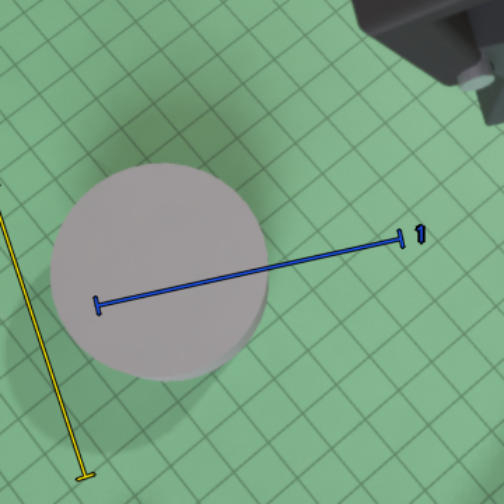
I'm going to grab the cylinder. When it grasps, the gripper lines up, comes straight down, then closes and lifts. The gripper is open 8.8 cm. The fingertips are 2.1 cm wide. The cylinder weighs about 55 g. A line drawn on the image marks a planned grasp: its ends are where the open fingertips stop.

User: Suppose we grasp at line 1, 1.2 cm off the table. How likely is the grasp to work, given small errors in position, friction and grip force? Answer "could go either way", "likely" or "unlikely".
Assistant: unlikely
